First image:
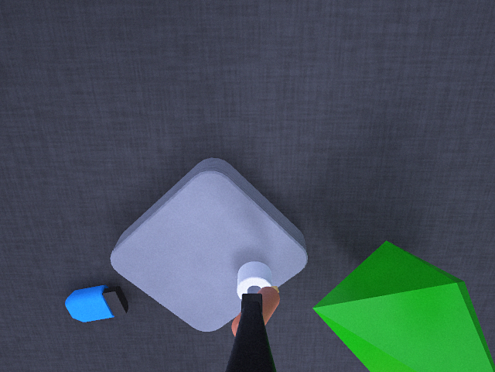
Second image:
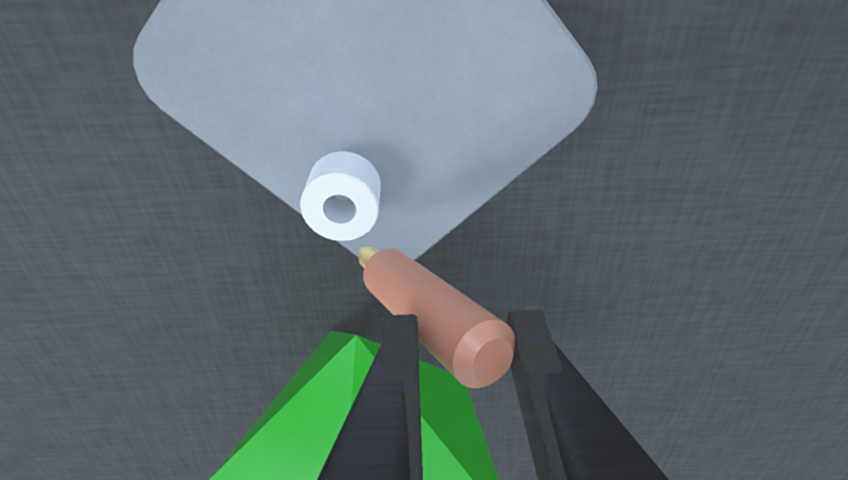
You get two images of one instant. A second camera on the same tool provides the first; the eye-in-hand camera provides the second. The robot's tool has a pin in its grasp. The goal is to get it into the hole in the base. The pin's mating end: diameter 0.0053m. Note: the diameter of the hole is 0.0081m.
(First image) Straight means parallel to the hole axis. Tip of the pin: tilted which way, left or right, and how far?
14° to the right

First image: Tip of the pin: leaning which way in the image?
Right

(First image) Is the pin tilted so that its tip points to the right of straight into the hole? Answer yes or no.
yes

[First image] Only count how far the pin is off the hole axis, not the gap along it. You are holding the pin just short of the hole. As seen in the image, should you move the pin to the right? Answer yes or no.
No

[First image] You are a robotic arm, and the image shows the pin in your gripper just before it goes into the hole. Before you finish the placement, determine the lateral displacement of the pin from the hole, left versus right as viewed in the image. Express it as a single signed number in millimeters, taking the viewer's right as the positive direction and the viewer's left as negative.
+11 mm

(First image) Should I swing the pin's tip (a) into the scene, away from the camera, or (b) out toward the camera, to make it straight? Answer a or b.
b

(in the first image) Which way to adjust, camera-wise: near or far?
Far.

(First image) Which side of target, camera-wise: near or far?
Near.
